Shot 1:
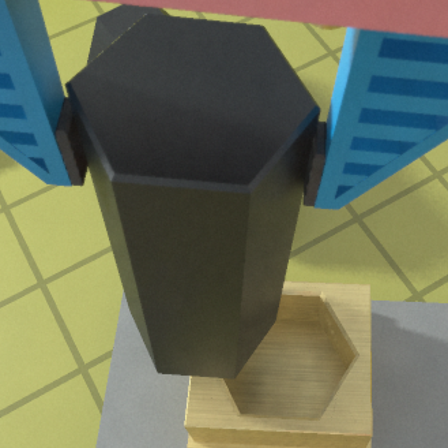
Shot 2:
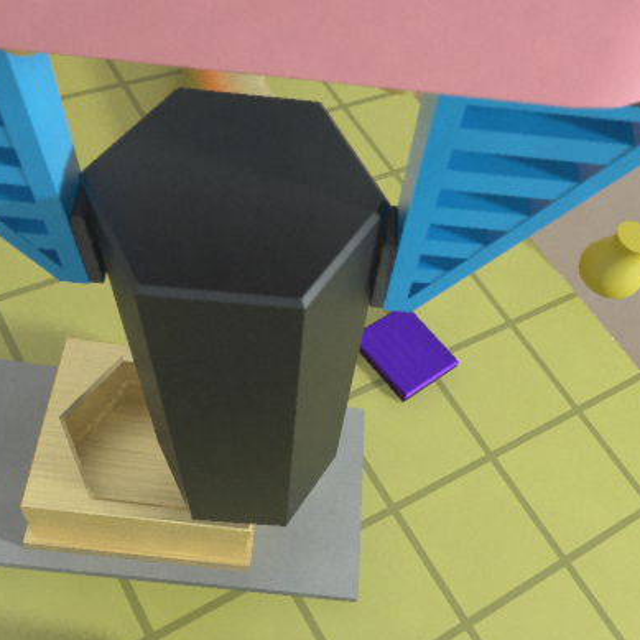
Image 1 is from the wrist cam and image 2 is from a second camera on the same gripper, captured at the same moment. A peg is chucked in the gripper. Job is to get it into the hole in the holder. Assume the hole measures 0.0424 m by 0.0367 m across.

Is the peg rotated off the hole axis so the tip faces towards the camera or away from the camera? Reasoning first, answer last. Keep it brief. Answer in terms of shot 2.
If it were straight, the peg would be seen about 25° from end-on
It's seen about 23° from end-on
Its top leans 25 - 23 = 2° towards the camera, so its tip points away from the camera
=> away
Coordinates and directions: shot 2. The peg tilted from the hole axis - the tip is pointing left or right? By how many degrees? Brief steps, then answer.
Tip at (247,450)
50 mm back along its center line: (242,336)
If it were straight, that would be at (273,330)
The difference has a component of 30.8 px left
At about 5.77 px/mm, that's 30.8 / 5.77 = 5.3 mm
Its top leans asin(5.3 / 50) = 6° that way, so its tip points right
=> 6° right
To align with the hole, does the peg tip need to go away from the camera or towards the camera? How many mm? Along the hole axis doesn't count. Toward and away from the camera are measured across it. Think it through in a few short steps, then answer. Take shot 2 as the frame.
Shot 2: tip at (247,450), hole at (154,429)
Shot 1: tip at (203,316), hole at (281,351)
Let g be the gap along the axis, d the offset away from shot 2's camera, and s the offset to the right in shot 2
s ≈ 22.0 mm
In shot 2 it looks -5.7 mm out along the axis: 0.44 g + 0.89 d - 0.12 s = -5.7
In shot 1 it looks 10.5 mm out along the axis: 0.33 g - 0.94 d + 0.03 s = 10.5
Solving: g = 8.3 mm, d = -7.5 mm
=> 7.5 mm away
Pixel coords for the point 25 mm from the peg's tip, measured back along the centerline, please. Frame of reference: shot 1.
(201,275)
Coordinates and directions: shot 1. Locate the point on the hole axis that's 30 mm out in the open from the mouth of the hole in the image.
(280,310)
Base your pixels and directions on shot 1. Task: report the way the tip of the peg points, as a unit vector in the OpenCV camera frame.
[-0.08, 0.46, 0.88]
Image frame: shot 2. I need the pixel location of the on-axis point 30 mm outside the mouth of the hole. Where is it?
(152,365)
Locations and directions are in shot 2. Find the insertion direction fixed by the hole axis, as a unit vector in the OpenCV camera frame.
[-0.19, 0.48, 0.86]
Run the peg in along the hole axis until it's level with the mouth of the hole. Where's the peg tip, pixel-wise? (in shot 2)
(244,464)
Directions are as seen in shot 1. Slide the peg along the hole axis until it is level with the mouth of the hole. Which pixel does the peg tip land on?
(206,327)
